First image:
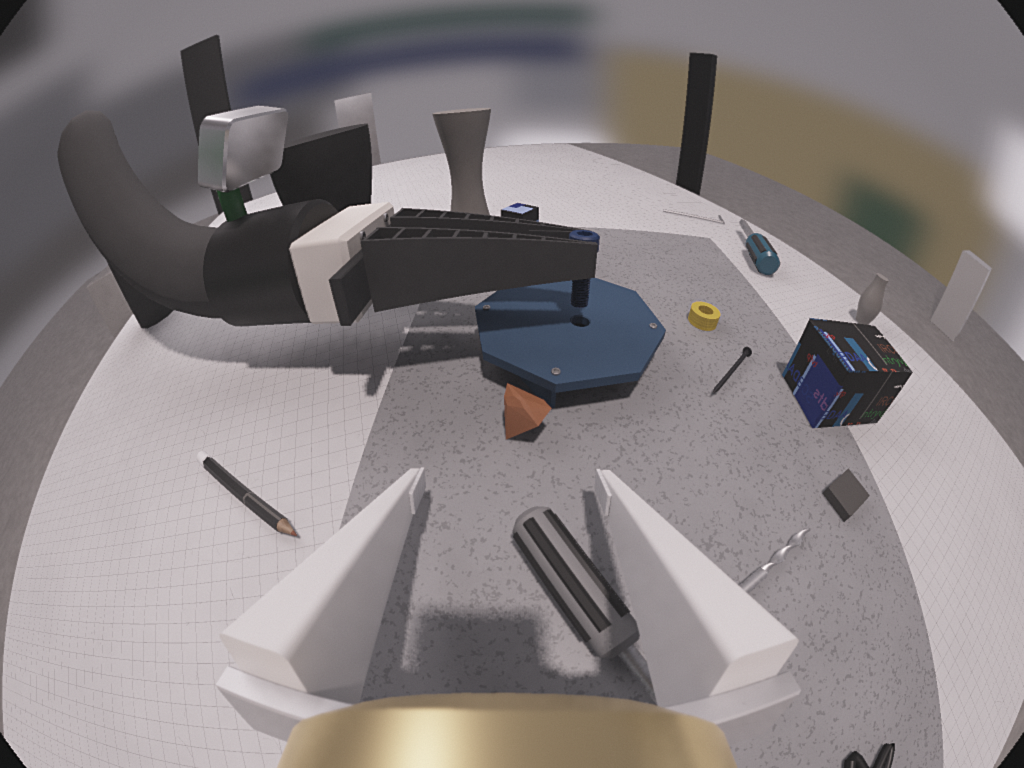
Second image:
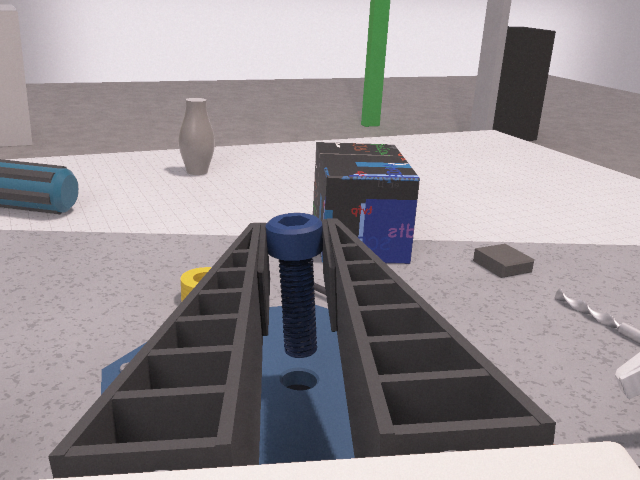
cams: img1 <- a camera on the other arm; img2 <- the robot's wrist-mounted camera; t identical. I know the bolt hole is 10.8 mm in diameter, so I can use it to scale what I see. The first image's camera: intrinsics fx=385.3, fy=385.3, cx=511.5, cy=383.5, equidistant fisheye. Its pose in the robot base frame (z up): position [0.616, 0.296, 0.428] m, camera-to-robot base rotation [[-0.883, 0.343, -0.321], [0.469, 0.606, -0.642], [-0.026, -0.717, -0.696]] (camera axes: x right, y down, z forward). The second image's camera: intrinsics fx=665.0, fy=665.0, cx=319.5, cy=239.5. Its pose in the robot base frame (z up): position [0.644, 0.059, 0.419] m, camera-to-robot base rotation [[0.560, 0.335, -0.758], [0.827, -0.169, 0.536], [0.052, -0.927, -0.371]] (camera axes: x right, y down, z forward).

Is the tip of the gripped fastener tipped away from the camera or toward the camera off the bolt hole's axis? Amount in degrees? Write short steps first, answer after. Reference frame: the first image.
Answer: If it were straight, the gripped fastener would be seen about 58° from end-on
It's seen about 63° from end-on
Its back end leans 63 - 58 = 5° away from the camera, so its tip points toward the camera
So: Toward, 5°
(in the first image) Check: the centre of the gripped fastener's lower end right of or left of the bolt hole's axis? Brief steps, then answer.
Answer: Tip at (579, 304), bolt hole at (580, 320)
Gap along the axis ≈ 11.0 mm
Pushed straight in, it lands at (577, 320)
Its miss has a component of 2.7 px left
Scale that way ≈ 1.76 px/mm
Offset = 2.7 / 1.76 = 1.5 mm
So: Left
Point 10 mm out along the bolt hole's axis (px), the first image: (581, 305)
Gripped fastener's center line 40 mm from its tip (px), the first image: (584, 234)
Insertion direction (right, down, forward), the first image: [0.03, 0.72, 0.70]
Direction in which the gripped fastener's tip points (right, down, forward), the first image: [0.01, 0.78, 0.63]
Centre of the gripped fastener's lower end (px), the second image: (300, 350)
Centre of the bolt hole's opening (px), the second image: (299, 378)
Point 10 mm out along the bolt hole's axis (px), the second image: (300, 350)
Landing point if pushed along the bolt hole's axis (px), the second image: (299, 381)
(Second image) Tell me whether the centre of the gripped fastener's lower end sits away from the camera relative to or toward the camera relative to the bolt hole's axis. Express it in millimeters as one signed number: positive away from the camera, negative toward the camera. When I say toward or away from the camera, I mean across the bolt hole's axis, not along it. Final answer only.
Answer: -1.5
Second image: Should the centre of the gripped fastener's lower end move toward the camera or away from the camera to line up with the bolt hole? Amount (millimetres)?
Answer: Away, 1.5 mm
